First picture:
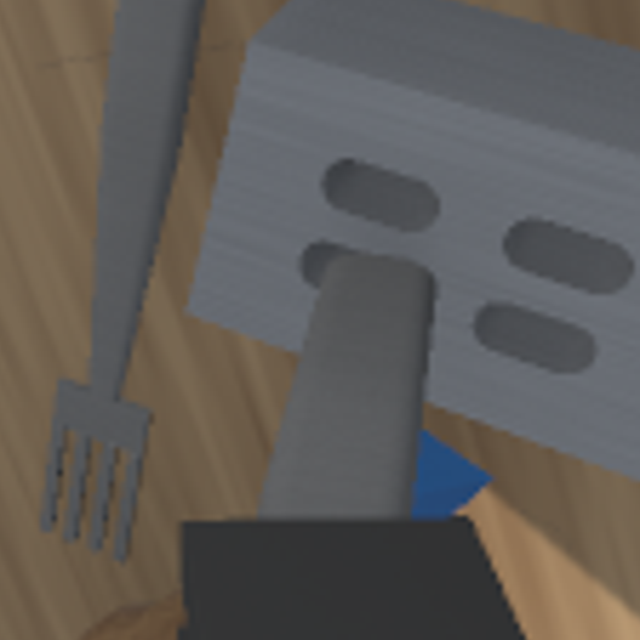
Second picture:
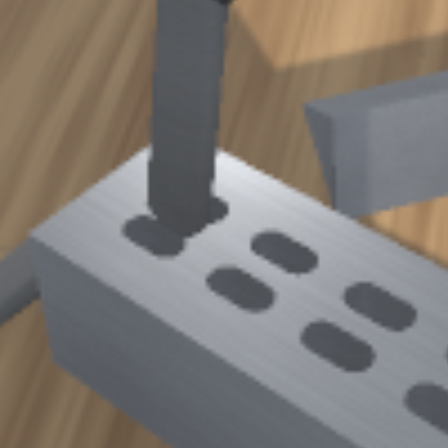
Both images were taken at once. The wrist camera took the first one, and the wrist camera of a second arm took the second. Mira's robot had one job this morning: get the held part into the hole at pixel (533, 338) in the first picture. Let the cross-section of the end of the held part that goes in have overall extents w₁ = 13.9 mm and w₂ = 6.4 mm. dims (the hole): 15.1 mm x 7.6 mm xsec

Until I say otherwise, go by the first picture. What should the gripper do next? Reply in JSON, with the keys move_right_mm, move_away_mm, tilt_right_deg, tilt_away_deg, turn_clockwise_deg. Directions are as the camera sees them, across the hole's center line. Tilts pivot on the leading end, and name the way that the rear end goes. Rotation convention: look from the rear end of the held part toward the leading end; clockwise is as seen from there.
{"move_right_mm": 20.2, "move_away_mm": 2.9, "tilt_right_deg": -8, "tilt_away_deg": 4, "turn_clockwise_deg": 9}
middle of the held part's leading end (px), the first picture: (382, 268)
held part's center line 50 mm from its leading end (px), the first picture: (338, 488)
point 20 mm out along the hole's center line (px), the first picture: (508, 422)
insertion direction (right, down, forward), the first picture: [0.45, -0.44, 0.78]
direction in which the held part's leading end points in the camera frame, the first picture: [0.32, -0.43, 0.85]
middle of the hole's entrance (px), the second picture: (241, 288)
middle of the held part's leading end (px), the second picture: (177, 226)
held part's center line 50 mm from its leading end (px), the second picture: (191, 23)
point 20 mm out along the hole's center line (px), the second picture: (233, 207)
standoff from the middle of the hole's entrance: 1.9 mm
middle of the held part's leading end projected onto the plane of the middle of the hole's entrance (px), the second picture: (178, 233)
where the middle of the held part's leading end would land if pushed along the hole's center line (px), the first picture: (385, 262)
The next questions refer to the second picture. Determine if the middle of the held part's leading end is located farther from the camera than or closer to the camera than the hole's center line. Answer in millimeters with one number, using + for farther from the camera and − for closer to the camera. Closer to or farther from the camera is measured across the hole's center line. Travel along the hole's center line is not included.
17.2
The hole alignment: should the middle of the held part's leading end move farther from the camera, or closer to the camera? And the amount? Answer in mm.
closer, 17.2 mm
